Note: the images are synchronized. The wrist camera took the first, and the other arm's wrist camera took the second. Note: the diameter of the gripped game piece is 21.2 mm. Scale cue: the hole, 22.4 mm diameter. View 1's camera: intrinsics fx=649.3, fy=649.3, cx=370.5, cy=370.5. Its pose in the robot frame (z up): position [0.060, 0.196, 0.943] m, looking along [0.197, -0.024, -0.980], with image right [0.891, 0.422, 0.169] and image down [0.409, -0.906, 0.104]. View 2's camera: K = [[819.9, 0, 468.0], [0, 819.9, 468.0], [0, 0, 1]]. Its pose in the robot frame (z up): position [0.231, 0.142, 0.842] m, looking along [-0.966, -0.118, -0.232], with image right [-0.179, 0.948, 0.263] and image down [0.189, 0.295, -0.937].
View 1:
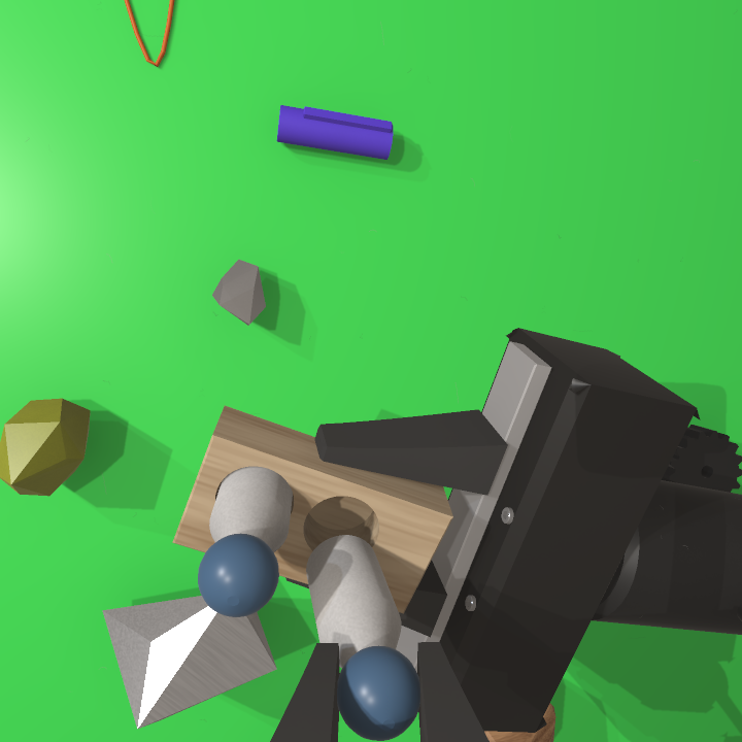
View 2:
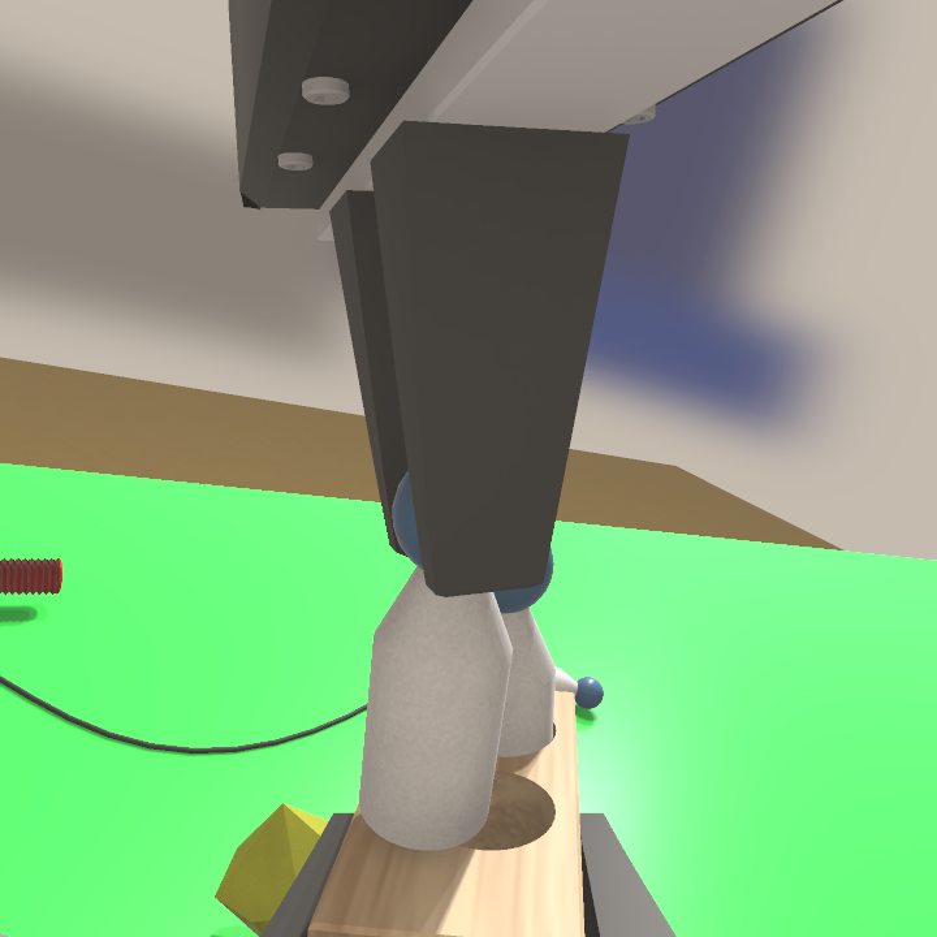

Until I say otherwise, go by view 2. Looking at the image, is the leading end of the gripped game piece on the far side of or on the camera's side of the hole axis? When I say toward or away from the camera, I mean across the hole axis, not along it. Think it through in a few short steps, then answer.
View 2: leading end at [423, 803], hole at [488, 806]
View 1: leading end at [341, 566], hole at [341, 529]
Let g be the gap along the axis, d the offset away from view 2's camera, and s the offset to the right in view 2
s ≈ -10.6 mm
In view 2 it looks 0.1 mm out along the axis: 0.83 g + 0.55 d + 0.02 s = 0.1
In view 1 it looks -0.3 mm across the axis (right is positive): -0.96 d + 0.29 s = -0.3
Solving: g = 2.3 mm, d = -2.9 mm
Answer: camera's side

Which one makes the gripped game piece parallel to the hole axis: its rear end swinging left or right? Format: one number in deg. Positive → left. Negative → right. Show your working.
Leading end at [423, 803]
30 mm back along its center line: [443, 642]
If it were straight, that would be at [425, 629]
The difference has a component of 19.0 px right
At about 6.52 px/mm, that's 19.0 / 6.52 = 2.9 mm
Its rear end leans asin(2.9 / 30) = 6° that way, so its leading end points left
Answer: 6

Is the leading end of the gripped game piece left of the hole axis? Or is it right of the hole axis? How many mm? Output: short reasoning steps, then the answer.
Leading end at [423, 803], hole at [488, 806]
Gap along the axis ≈ 2.4 mm
Pushed straight in, it lands at [423, 816]
Its miss has a component of 64.4 px left
Scale that way ≈ 6.05 px/mm
Offset = 64.4 / 6.05 = 10.6 mm
Answer: left, 10.6 mm

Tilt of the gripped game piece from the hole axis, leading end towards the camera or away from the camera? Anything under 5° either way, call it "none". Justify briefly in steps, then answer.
If it were straight, the gripped game piece would be seen about 57° from end-on
It's seen about 49° from end-on
Its rear end leans 57 - 49 = 8° towards the camera, so its leading end points away from the camera
Answer: away
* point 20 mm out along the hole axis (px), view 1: [342, 571]
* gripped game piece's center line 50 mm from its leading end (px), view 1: [377, 688]
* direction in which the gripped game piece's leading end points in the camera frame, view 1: [-0.20, -0.27, 0.94]
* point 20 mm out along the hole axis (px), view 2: [491, 695]
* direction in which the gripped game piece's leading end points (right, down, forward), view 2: [-0.12, 0.94, 0.32]
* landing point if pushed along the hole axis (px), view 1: [341, 561]

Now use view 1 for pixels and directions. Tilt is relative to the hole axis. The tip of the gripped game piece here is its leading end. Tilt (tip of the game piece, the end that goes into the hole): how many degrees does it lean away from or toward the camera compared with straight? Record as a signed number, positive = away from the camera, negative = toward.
3°

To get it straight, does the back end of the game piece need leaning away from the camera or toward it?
Away from the camera
